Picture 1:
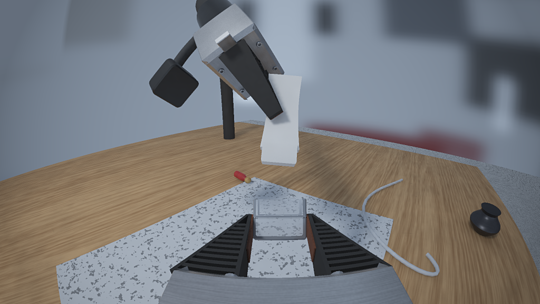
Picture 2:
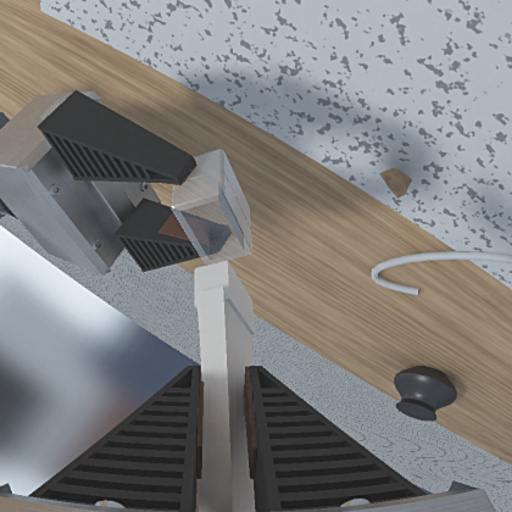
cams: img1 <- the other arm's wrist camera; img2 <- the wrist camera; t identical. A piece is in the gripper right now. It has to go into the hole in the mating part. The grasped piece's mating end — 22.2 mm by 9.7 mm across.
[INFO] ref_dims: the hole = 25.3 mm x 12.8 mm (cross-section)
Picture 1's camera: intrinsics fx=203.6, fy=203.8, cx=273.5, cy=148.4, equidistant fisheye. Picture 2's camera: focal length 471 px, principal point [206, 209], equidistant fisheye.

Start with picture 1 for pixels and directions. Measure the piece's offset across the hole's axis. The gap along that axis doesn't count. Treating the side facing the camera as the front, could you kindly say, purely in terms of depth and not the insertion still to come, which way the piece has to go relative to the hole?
Toward the front

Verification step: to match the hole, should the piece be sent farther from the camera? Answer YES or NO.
NO

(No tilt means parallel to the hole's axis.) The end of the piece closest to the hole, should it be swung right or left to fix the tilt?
It should be swung right.

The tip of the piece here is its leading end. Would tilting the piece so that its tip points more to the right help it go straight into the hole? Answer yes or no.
yes

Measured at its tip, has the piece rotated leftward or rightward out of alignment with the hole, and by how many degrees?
Leftward, 5°
